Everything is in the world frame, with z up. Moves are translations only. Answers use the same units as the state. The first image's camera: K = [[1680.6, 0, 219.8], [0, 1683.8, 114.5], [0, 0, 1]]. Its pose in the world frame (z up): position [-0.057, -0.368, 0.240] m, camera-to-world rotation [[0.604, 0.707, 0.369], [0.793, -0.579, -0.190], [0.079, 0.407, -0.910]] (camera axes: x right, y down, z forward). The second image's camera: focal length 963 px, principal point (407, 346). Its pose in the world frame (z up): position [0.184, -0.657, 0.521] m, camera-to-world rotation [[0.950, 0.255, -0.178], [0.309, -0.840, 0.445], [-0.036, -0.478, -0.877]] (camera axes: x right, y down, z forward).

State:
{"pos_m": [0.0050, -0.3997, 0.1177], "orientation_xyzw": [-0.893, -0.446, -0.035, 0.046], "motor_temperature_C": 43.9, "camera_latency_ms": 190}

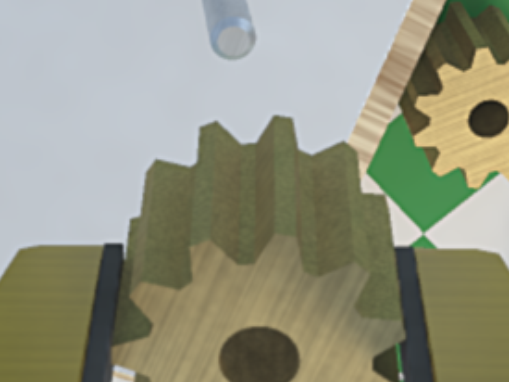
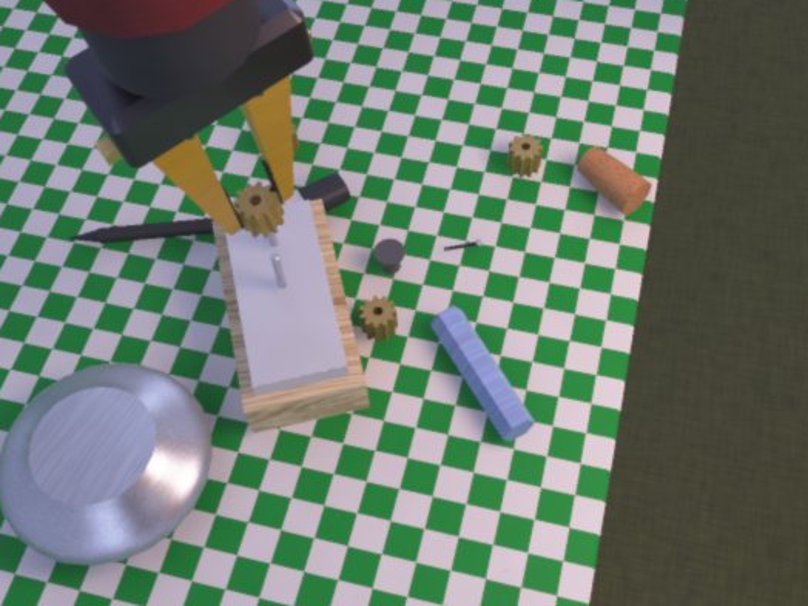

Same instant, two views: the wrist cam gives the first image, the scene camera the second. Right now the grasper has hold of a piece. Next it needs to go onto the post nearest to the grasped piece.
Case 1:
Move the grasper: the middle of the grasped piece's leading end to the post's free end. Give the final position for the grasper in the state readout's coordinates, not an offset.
[0.0037, -0.3975, 0.0793]

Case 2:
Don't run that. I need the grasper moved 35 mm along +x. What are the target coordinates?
[0.0400, -0.3997, 0.1177]
